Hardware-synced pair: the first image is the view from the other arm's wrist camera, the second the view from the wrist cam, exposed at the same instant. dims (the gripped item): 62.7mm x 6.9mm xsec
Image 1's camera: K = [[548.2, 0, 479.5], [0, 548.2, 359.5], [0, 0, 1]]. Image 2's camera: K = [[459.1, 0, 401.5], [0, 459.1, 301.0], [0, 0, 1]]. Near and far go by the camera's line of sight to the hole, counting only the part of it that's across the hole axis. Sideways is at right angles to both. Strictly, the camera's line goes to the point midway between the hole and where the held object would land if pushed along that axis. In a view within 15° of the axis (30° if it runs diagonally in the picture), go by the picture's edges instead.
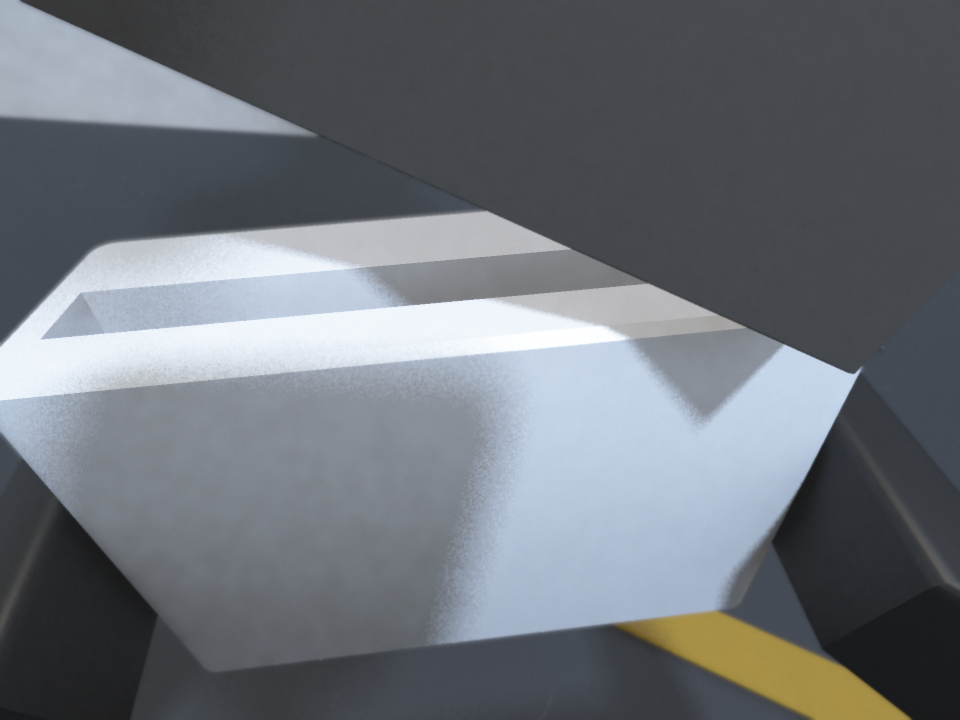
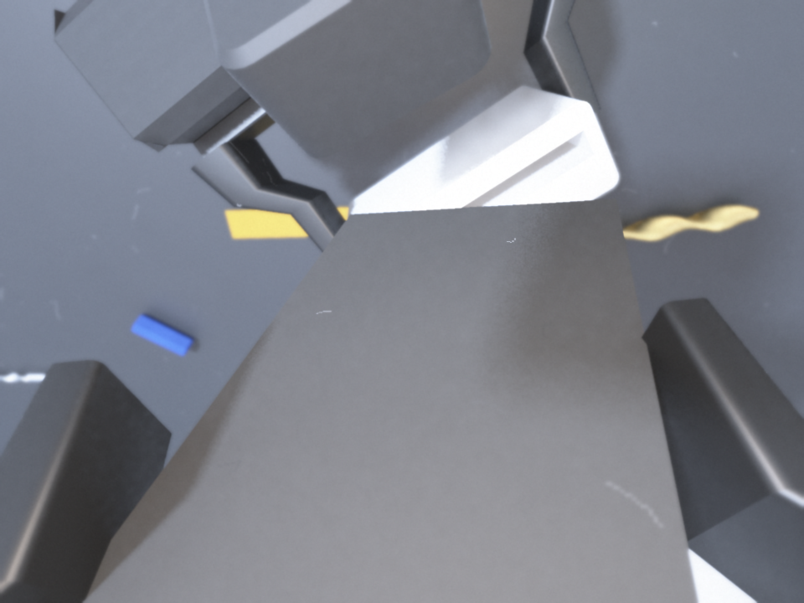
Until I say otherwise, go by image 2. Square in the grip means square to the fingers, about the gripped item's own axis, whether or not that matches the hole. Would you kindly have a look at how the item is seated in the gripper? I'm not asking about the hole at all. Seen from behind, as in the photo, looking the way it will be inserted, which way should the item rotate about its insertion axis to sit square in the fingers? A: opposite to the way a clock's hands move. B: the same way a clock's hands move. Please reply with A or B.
B
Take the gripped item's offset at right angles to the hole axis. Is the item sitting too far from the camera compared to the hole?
No
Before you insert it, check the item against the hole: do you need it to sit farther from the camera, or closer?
Farther
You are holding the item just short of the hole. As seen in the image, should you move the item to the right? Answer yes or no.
Yes
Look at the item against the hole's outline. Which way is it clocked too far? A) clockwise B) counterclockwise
A
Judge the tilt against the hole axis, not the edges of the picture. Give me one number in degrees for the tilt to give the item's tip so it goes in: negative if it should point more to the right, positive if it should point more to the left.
+20.6°
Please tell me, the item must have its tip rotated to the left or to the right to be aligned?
To the left.
